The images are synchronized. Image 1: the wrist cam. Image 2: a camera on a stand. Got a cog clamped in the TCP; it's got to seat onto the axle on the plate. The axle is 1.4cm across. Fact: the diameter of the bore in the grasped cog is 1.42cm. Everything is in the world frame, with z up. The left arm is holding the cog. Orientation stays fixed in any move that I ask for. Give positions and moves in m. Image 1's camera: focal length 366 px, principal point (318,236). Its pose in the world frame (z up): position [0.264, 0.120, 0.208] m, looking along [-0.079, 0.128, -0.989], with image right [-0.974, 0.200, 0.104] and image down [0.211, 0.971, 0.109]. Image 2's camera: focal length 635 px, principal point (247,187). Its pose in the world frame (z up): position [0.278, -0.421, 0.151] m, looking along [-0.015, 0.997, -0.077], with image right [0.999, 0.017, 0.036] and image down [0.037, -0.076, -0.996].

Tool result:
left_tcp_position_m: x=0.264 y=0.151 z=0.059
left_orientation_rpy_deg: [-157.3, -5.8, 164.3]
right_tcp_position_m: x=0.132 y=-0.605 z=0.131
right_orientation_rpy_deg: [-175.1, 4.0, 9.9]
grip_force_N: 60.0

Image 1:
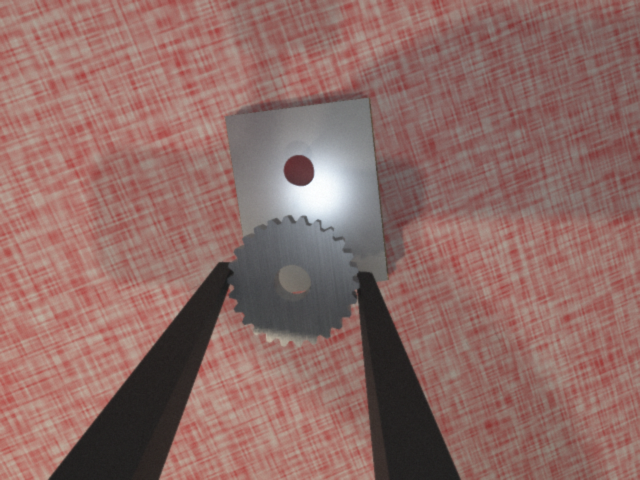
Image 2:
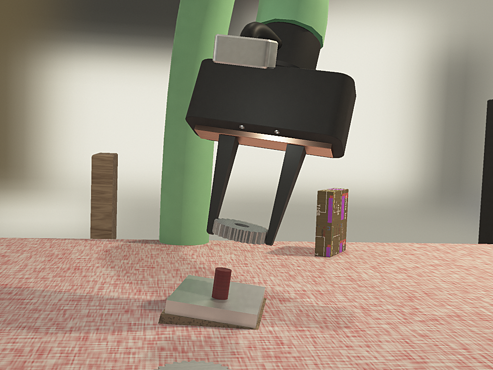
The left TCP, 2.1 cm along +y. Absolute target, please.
x=0.264 y=0.172 z=0.059
